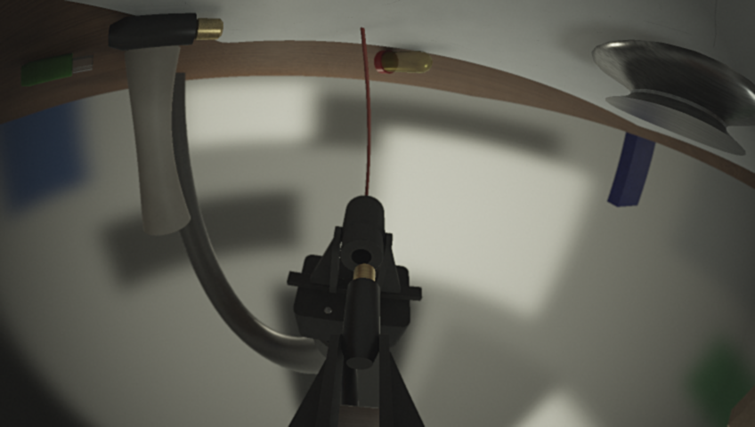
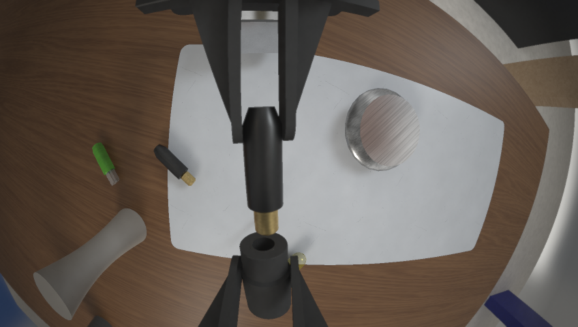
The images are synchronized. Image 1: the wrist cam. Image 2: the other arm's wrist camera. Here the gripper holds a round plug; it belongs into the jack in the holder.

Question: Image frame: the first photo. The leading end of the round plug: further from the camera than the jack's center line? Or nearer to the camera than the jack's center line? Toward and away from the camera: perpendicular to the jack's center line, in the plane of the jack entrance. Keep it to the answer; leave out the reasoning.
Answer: further
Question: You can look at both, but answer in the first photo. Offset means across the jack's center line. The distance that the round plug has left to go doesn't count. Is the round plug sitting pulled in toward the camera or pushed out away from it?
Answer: Pushed out away from the camera, 1.3 mm.
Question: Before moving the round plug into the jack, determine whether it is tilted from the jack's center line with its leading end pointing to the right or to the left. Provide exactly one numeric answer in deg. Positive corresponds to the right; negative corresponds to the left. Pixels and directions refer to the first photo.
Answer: 0
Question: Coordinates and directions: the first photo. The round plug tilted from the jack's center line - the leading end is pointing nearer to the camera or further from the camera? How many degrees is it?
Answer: 0°
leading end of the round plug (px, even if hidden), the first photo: (364, 269)
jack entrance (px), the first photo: (361, 256)
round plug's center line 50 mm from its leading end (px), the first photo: (360, 354)
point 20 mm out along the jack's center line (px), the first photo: (359, 283)
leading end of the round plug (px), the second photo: (266, 231)
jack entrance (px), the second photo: (263, 244)
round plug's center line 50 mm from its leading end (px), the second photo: (261, 118)
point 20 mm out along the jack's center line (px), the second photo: (260, 207)
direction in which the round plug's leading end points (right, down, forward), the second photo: [0.01, 0.96, 0.28]
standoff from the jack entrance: 8.5 mm
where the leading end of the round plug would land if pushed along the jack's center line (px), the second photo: (267, 245)
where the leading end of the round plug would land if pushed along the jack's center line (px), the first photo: (365, 259)
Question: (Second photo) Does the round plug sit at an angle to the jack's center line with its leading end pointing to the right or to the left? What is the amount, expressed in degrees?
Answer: 0°
